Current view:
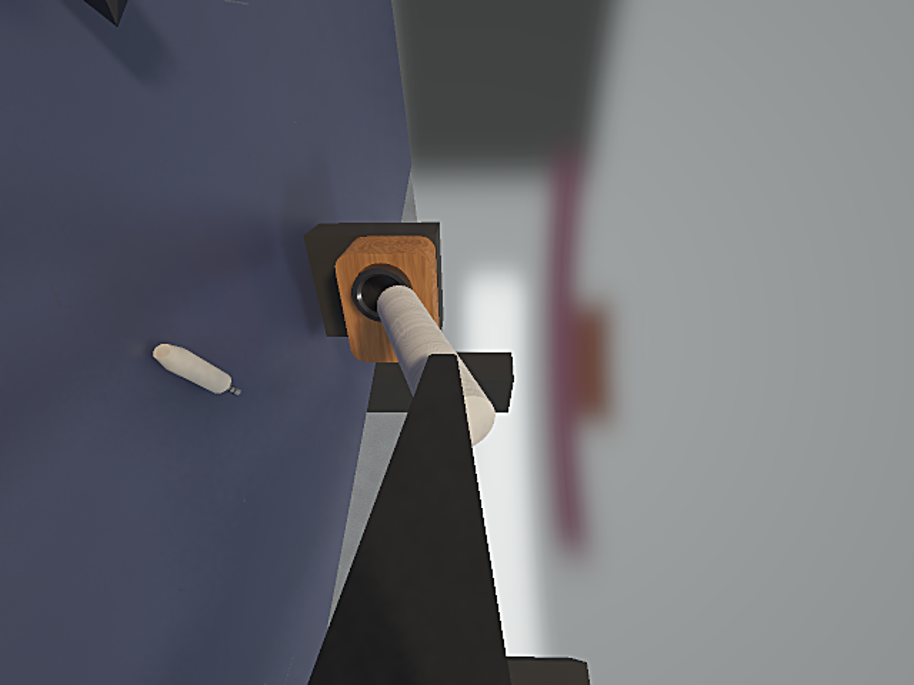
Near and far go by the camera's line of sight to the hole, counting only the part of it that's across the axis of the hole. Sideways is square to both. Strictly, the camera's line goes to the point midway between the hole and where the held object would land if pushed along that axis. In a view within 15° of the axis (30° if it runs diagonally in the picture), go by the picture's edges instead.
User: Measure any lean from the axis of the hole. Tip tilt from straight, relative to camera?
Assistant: 11.4° away from the camera.
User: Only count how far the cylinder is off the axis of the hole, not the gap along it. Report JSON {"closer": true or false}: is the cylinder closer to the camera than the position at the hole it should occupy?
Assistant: {"closer": true}
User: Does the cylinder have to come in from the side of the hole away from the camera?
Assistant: No
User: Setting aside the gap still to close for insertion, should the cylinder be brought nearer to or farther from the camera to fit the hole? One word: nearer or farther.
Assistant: farther
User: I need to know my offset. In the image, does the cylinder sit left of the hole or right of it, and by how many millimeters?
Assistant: Right of it, 11.1 mm
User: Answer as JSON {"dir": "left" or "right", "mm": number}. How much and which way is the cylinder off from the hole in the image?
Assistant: {"dir": "right", "mm": 11.1}
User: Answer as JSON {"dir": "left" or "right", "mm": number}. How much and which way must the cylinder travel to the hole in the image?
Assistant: {"dir": "left", "mm": 11.1}
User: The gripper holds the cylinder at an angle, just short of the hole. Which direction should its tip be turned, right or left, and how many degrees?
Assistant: Right, 18.5 degrees
